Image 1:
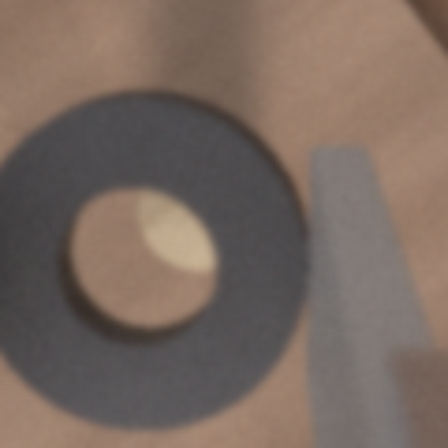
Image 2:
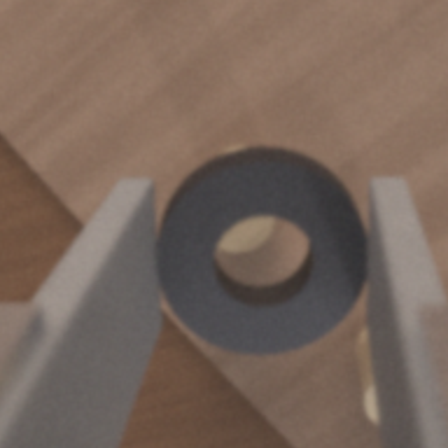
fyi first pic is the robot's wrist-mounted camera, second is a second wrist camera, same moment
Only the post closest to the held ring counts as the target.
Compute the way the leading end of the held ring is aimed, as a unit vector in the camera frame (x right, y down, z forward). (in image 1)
[0.11, -0.24, 0.96]
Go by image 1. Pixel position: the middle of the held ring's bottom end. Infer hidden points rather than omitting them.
(147, 251)
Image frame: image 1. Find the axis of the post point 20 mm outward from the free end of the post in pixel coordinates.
(187, 279)
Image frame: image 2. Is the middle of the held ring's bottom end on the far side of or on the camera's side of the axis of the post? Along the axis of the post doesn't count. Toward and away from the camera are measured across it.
Camera's side
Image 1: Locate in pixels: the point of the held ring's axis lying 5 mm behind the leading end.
(138, 265)
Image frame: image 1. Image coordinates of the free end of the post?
(199, 212)
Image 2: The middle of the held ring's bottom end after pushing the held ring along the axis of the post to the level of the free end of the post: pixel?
(262, 215)
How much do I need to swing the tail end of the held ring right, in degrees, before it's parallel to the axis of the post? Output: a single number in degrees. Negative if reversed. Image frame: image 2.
-5
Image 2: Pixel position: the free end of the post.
(236, 217)
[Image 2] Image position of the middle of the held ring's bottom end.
(260, 242)
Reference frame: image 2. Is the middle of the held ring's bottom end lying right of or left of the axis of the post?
Right
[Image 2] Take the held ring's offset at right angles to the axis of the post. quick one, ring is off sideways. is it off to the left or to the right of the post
to the right
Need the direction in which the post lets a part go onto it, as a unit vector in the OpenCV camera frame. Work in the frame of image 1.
[0.03, -0.32, 0.95]
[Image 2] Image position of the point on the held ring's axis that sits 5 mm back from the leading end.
(263, 258)
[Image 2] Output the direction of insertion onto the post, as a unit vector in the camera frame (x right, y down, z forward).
[-0.03, -0.37, 0.93]
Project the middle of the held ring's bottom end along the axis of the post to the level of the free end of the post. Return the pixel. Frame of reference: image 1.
(158, 214)
